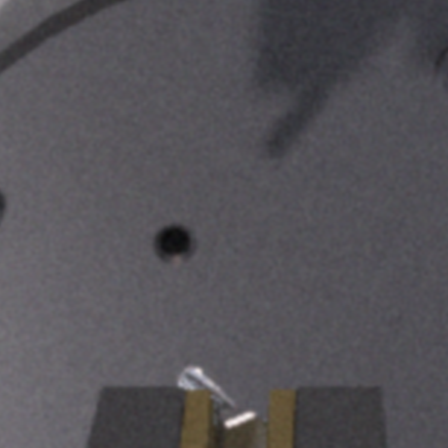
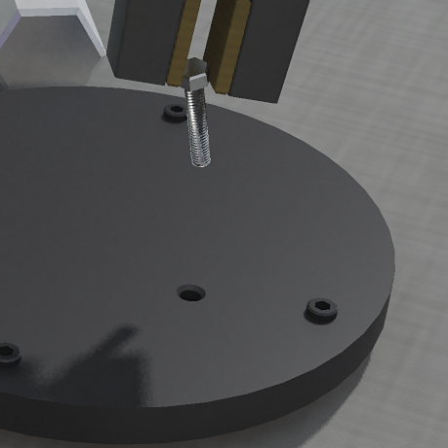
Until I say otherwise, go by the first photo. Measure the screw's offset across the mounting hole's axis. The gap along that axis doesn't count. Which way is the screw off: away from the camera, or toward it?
away

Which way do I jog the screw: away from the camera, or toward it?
toward

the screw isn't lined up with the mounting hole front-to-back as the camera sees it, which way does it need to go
forward, toward the camera

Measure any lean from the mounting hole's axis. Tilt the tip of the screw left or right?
Right

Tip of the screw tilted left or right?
Left

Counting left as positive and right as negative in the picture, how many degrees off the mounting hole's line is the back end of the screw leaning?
-12°

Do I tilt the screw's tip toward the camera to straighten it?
Yes.

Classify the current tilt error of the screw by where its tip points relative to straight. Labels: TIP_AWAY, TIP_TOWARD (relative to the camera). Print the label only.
TIP_AWAY

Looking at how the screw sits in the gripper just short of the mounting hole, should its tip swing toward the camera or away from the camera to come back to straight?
Its tip should swing 10° toward the camera.
